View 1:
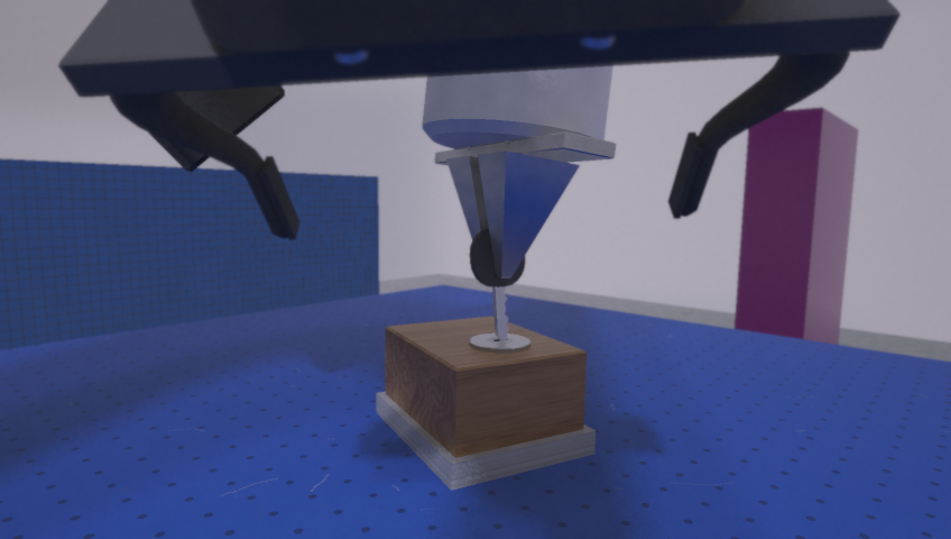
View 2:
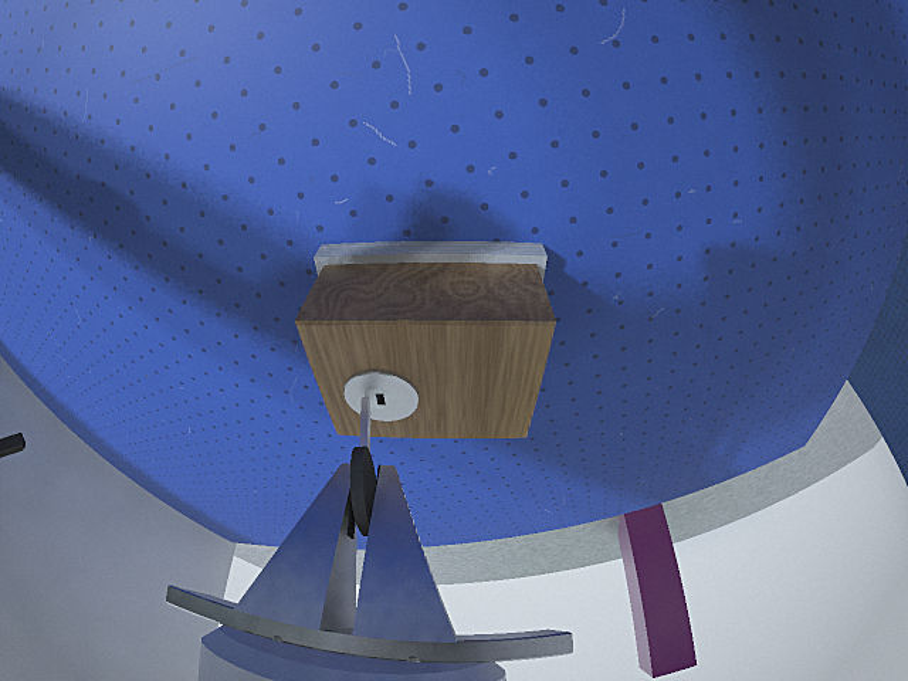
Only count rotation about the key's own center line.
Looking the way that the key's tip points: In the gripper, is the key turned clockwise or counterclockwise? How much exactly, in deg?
0 deg
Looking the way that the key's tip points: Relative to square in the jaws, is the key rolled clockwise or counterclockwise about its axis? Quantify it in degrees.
0 deg
